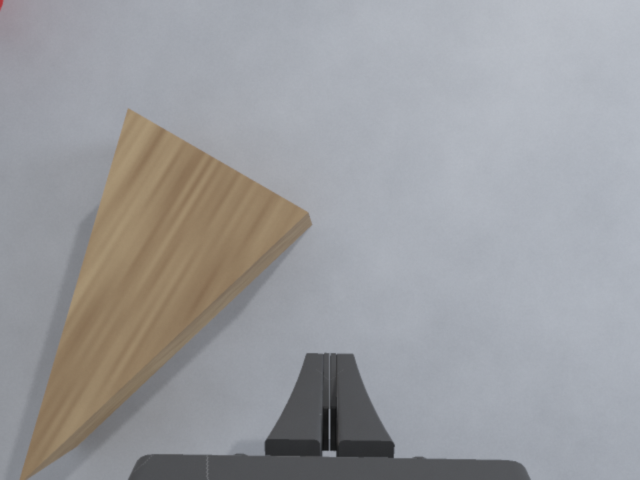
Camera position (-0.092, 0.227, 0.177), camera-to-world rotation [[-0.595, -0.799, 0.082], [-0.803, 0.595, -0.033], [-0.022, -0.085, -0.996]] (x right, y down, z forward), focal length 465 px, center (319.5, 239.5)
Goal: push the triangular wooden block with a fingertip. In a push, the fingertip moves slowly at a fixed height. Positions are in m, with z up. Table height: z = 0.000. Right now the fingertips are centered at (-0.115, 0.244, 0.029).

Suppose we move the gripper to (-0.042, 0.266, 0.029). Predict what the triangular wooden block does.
It slides, and turns counterclockwise by about 35° (seen from above).

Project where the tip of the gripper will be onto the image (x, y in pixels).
(140, 227)

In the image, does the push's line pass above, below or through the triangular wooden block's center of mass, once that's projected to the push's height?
Above it

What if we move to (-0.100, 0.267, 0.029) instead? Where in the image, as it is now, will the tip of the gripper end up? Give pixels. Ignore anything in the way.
(242, 377)

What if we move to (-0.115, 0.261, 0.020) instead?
(287, 399)

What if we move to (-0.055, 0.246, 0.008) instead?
(227, 231)

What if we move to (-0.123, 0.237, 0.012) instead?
(359, 369)

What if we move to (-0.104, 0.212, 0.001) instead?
(381, 283)
